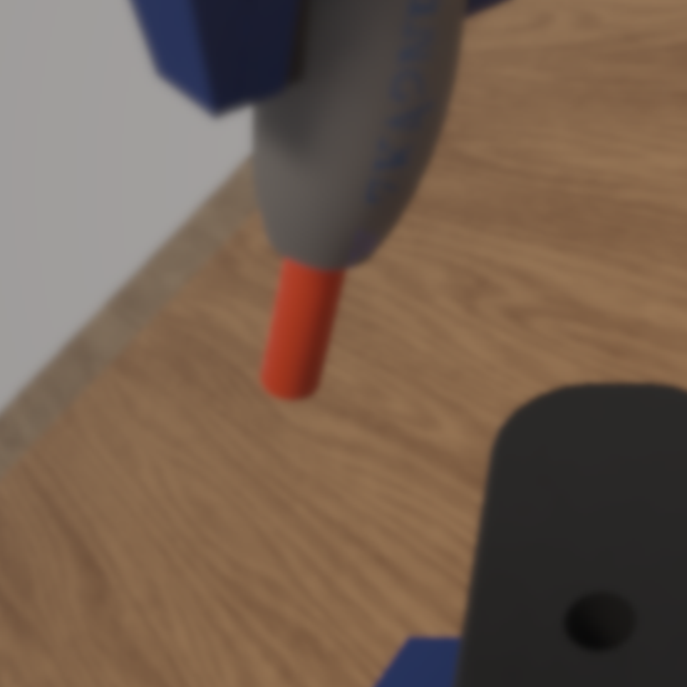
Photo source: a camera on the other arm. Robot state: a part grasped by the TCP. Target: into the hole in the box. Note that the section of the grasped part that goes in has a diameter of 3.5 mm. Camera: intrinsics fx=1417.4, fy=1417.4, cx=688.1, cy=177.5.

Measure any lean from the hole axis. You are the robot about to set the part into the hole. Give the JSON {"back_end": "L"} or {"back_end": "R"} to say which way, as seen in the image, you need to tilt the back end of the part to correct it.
{"back_end": "L"}
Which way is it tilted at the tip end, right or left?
left
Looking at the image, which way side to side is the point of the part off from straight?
Left
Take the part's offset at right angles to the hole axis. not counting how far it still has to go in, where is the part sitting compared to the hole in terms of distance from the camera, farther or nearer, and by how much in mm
farther, 16.5 mm
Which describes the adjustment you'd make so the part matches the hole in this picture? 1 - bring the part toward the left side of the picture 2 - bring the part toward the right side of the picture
2
